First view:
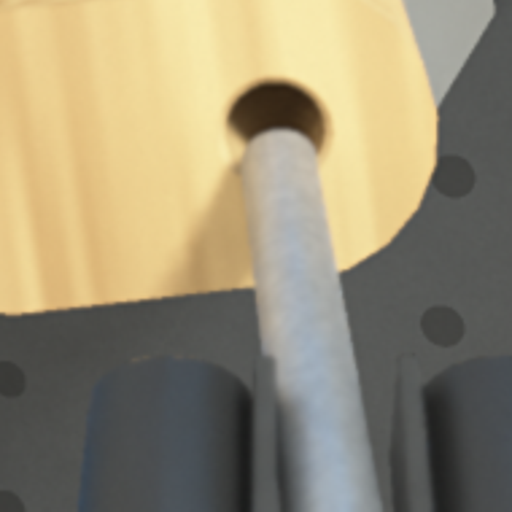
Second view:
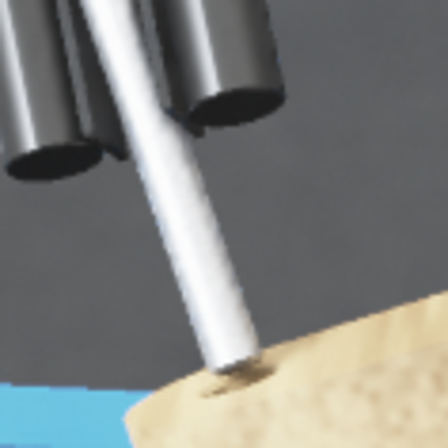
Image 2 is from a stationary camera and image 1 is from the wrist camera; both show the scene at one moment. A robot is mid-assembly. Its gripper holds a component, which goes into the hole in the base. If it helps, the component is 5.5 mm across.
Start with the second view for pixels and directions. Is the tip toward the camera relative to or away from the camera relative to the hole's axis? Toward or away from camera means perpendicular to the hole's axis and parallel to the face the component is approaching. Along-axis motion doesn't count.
Away
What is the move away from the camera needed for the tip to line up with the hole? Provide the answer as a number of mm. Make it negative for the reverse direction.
-1.6
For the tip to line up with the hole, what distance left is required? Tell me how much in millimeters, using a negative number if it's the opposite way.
+0.2
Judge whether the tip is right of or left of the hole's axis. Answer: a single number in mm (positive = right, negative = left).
+0.2
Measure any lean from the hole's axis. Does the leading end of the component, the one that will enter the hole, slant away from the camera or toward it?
toward
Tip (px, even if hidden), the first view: (278, 157)
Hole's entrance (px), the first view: (275, 133)
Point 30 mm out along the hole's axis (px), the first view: (276, 313)
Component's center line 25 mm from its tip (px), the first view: (317, 417)
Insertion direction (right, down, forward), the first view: [0.00, -0.16, 0.99]
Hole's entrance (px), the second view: (240, 380)
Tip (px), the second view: (238, 369)
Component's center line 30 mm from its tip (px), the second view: (136, 75)
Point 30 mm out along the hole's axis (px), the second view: (138, 82)
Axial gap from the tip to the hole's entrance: 0.8 mm
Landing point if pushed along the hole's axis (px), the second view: (241, 377)
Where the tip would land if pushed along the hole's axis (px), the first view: (277, 153)
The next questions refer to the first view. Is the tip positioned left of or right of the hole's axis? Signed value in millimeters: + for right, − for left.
+0.2
